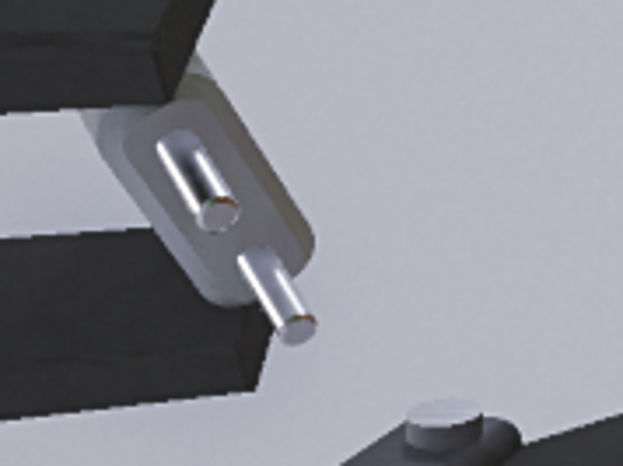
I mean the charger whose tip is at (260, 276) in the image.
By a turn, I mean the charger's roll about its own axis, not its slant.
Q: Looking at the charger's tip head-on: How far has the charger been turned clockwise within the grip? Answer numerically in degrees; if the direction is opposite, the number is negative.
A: -15
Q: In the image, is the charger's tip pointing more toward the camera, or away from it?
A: Toward
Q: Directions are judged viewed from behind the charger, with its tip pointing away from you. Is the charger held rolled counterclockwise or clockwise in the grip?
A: Clockwise
